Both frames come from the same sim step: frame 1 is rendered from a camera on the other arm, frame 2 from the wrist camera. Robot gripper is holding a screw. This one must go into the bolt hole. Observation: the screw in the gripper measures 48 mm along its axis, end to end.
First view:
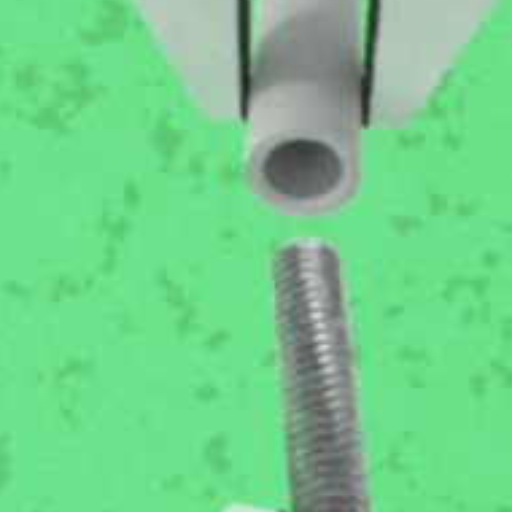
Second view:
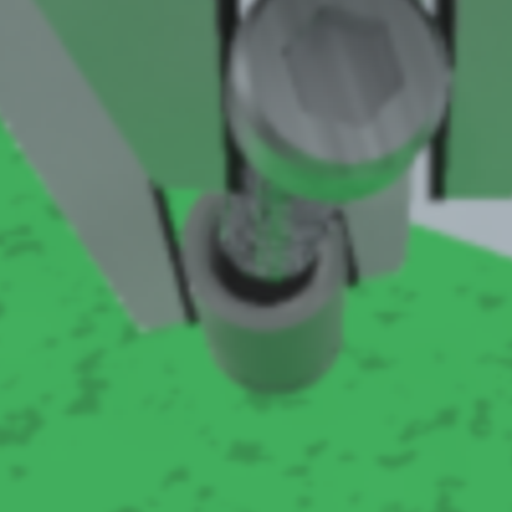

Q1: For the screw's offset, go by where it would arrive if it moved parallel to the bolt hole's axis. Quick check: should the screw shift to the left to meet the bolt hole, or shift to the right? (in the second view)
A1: It should shift to the left.

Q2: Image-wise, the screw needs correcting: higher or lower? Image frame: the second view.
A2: Higher

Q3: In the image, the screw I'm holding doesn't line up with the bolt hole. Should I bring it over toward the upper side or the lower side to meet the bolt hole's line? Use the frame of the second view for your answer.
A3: upper

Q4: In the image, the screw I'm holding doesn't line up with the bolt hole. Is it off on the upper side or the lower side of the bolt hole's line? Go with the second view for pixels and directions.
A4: lower

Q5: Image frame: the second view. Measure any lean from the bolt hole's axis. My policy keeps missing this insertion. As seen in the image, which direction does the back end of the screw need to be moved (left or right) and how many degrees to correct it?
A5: Left, 6 degrees
